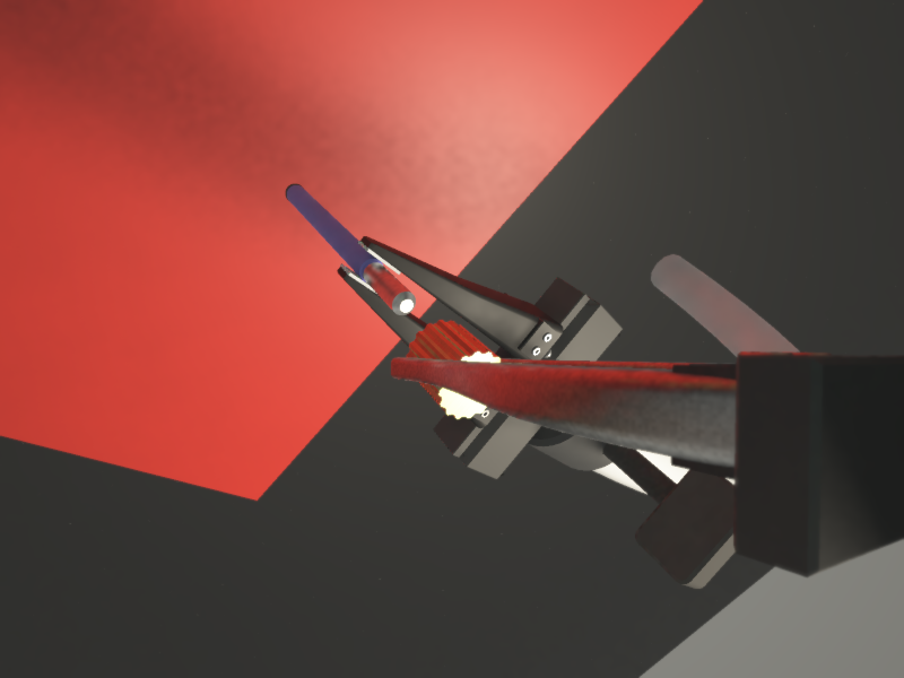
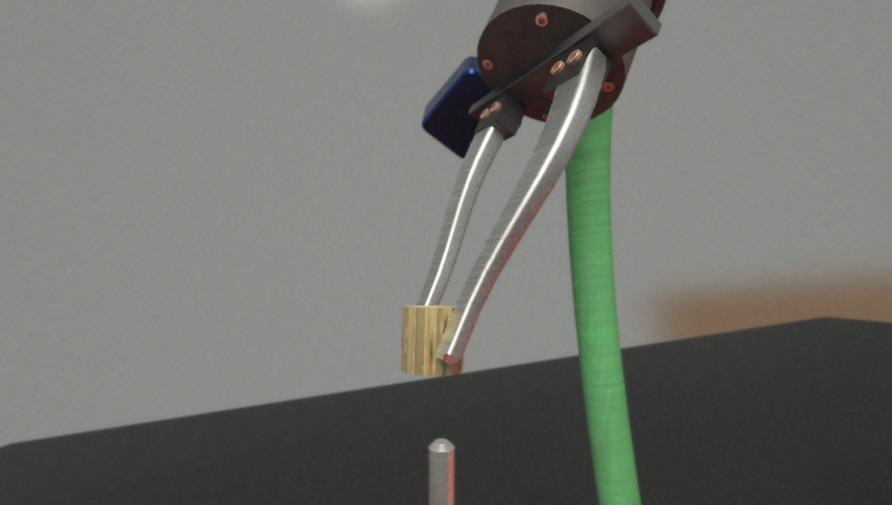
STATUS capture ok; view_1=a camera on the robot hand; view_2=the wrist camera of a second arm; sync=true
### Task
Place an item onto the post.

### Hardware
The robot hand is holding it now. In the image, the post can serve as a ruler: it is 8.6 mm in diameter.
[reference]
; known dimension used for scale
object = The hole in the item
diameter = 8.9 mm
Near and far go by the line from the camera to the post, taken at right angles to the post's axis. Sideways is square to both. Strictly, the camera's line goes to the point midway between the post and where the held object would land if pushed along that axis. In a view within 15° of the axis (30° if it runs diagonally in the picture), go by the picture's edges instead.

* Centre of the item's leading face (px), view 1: (437, 351)
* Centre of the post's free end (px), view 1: (406, 306)
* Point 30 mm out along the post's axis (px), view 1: (449, 349)
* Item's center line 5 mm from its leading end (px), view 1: (445, 359)
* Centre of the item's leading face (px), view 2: (431, 369)
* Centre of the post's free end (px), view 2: (441, 441)
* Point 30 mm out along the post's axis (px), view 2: (441, 350)
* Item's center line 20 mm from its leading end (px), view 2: (433, 309)
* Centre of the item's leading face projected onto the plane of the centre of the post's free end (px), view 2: (431, 443)
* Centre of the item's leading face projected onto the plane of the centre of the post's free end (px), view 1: (405, 317)
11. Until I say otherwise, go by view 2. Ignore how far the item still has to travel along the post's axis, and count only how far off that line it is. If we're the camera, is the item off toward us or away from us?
toward us
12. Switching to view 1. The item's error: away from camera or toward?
Away from the camera.
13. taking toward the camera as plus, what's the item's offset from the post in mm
-2.8 mm
